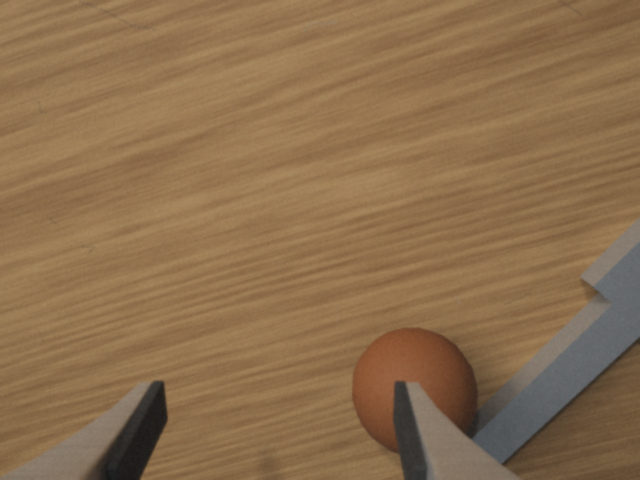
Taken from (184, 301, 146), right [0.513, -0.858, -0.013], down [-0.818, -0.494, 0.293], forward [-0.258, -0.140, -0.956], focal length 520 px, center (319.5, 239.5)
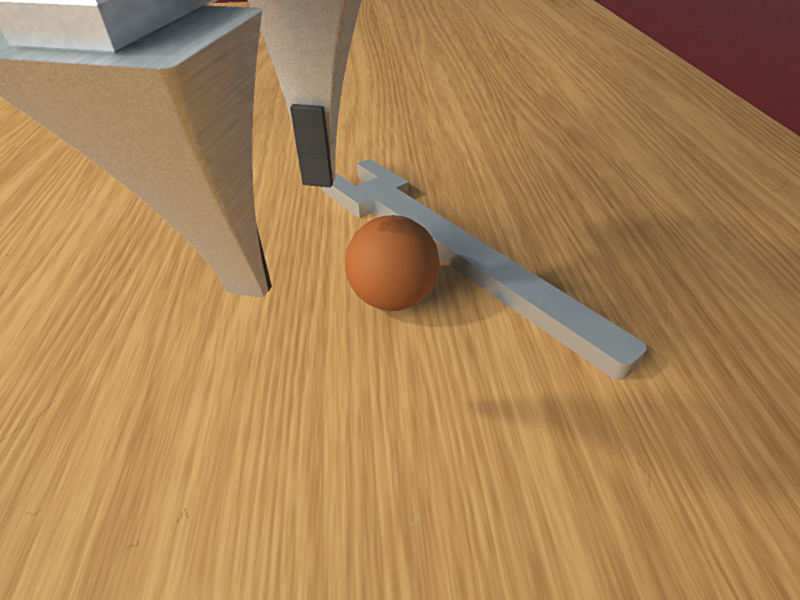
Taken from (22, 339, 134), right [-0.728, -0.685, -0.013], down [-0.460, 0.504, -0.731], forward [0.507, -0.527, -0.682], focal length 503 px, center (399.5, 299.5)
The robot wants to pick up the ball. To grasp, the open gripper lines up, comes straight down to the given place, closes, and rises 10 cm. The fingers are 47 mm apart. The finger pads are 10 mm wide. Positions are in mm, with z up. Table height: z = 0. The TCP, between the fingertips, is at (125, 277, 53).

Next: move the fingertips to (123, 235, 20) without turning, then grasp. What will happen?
It's held firmly, and lifts cleanly.
